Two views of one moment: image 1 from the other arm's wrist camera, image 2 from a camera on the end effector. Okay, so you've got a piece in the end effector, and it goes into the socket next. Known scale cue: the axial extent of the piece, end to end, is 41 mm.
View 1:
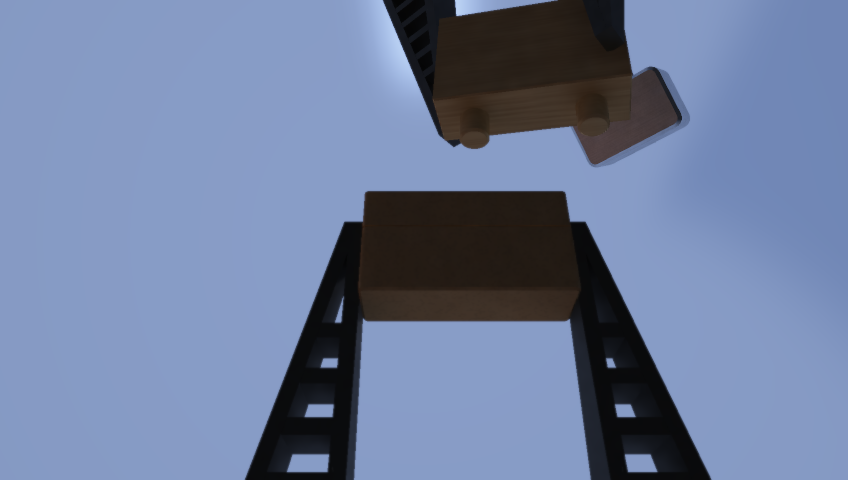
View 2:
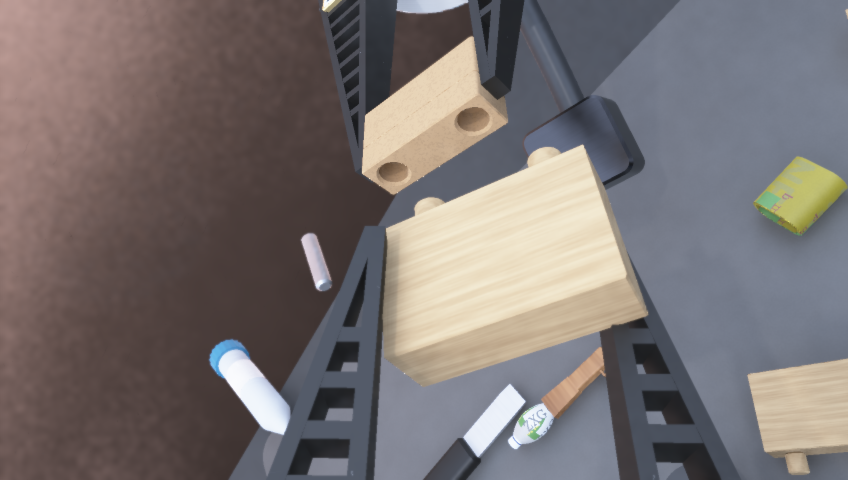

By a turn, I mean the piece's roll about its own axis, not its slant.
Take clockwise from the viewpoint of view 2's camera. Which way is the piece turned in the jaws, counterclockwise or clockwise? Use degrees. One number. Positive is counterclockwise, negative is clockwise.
27.6
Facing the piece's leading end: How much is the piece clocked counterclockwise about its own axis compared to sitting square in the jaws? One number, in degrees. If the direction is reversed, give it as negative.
-27.6
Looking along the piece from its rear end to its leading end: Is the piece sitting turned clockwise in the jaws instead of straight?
No
